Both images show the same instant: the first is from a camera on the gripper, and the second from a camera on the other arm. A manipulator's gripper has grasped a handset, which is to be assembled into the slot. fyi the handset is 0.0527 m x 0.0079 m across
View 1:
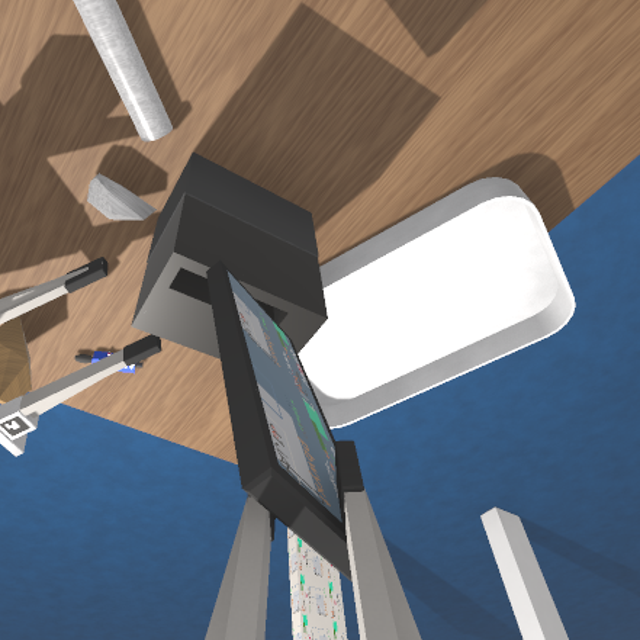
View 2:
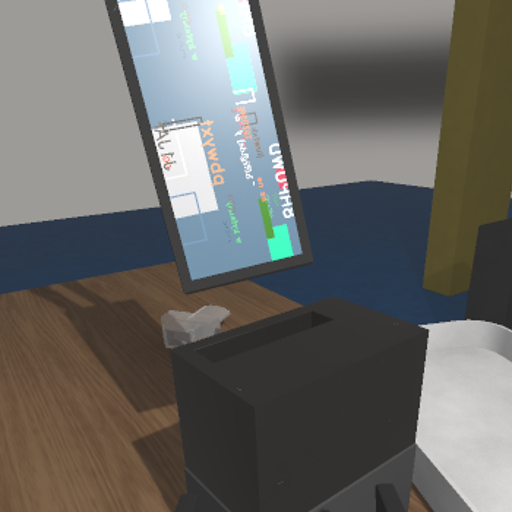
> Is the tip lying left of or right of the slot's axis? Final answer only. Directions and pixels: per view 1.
Right
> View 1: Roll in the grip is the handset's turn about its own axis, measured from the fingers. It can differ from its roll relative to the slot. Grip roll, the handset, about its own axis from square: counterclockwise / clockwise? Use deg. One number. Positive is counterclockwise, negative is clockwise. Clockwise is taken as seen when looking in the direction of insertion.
33
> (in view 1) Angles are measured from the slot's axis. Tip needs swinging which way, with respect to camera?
Toward the camera.
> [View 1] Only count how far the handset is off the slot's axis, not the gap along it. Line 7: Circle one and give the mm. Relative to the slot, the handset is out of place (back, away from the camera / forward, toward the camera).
Forward, toward the camera, 12.1 mm
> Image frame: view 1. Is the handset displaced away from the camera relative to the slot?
No
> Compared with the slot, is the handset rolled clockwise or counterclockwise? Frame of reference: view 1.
Clockwise
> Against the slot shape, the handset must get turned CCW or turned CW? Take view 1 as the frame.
CCW
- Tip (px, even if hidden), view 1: [250, 306]
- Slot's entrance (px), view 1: [230, 300]
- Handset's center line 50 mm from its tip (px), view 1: [268, 362]
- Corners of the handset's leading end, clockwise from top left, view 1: [209, 270], [219, 262], [288, 339], [278, 346]
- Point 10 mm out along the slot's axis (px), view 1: [229, 314]
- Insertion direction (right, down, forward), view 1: [-0.06, -0.63, 0.77]
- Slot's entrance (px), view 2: [268, 333]
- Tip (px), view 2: [249, 279]
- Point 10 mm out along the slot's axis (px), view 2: [267, 309]
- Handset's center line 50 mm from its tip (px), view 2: [218, 148]
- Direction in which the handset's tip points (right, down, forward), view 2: [0.22, 0.95, 0.21]
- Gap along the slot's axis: 18.0 mm
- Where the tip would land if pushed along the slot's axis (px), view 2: [251, 320]
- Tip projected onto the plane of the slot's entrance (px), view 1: [250, 281]
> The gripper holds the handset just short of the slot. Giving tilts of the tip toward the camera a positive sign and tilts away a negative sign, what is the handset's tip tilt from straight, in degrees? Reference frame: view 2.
+14°
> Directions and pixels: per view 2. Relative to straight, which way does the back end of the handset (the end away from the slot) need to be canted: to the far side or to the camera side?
Camera side
